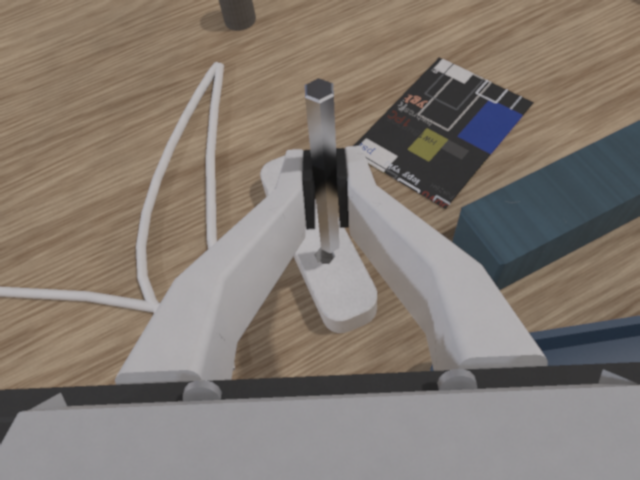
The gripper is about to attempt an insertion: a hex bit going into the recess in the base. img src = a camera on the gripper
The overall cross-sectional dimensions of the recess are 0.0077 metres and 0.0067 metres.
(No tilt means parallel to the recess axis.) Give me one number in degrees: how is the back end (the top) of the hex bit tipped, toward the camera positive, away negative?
+3°

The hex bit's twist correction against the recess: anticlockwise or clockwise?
The twist correction is anticlockwise.

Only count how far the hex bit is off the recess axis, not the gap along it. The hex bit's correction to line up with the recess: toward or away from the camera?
Away

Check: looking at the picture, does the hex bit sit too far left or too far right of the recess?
Too far right

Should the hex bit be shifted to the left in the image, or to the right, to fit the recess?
It should be shifted to the left.
